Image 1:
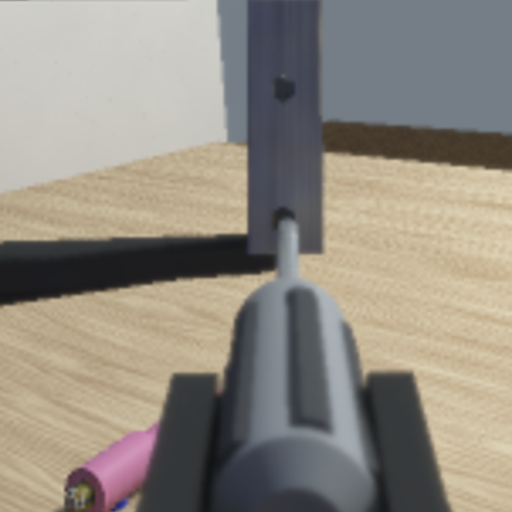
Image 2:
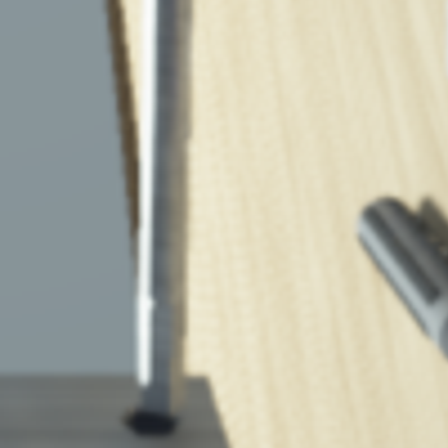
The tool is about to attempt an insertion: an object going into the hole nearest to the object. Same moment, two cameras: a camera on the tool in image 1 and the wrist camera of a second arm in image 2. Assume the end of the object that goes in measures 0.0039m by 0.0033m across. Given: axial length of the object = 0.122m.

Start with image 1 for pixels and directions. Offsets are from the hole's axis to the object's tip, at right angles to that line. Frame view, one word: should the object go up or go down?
up
